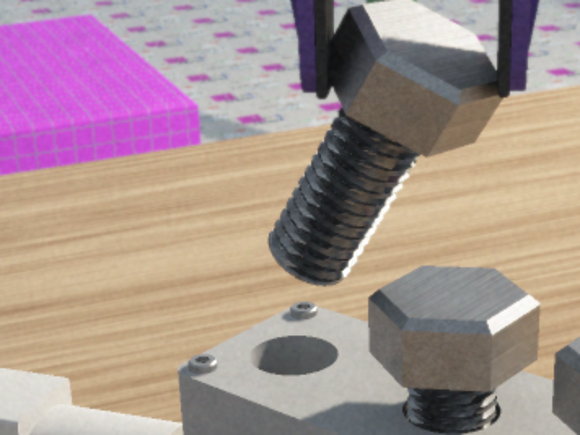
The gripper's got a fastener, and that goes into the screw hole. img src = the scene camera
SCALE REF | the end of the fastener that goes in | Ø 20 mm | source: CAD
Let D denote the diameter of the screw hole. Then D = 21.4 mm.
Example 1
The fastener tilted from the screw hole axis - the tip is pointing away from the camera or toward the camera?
away
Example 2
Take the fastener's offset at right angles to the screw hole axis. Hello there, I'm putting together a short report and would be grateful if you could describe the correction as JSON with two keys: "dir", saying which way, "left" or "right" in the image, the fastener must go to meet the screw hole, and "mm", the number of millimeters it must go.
{"dir": "left", "mm": 3.8}
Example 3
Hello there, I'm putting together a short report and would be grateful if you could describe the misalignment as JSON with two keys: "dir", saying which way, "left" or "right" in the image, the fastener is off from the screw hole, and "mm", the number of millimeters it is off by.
{"dir": "right", "mm": 3.8}
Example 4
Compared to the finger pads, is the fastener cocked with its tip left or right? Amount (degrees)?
left, 28°
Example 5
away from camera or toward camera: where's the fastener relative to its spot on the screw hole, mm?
toward camera, 8.7 mm
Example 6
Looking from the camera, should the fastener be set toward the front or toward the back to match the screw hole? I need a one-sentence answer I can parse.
It should be set toward the back.
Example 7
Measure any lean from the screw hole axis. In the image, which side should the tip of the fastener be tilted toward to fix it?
Right
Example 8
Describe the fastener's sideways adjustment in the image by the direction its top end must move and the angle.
Left, 27°
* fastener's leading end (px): (306, 257)
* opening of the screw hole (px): (293, 355)
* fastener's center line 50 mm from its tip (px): (411, 78)
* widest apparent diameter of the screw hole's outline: 89 px
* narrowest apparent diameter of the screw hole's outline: 40 px
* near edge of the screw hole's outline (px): (294, 375)
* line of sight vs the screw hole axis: 63°
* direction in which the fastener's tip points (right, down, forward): [-0.40, 0.68, 0.61]
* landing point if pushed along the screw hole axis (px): (310, 371)
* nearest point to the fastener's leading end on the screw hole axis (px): (289, 244)
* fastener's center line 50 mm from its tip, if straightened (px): (297, 35)
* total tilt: 31°
